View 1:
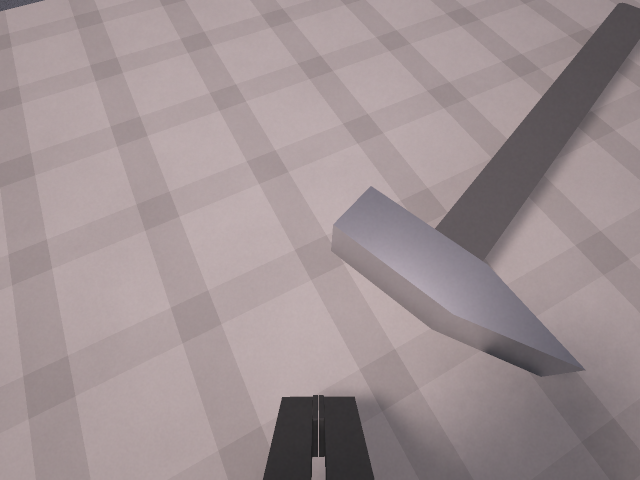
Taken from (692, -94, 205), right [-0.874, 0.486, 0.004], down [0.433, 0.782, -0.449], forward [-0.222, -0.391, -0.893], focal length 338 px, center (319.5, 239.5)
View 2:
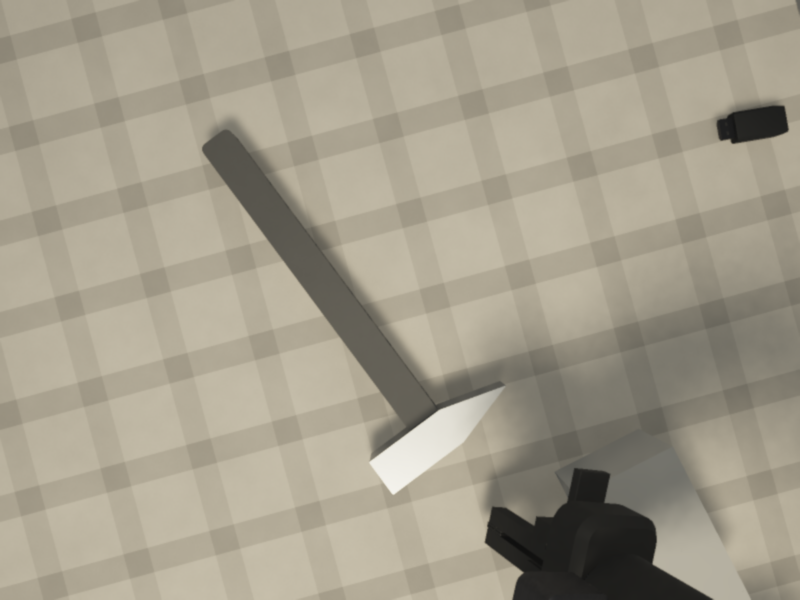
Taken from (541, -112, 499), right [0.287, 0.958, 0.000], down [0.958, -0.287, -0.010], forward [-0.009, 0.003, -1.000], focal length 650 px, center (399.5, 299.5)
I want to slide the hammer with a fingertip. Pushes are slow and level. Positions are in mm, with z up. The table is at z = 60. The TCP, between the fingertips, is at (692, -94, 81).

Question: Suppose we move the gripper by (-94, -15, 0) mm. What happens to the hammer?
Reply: It slides, and turns counterclockwise by about 40° (seen from above).

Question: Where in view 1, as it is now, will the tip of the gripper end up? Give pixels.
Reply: (503, 248)

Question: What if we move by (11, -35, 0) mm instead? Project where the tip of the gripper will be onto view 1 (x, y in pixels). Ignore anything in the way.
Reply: (244, 333)

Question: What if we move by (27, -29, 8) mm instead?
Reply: (200, 370)

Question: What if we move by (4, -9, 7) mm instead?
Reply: (294, 389)
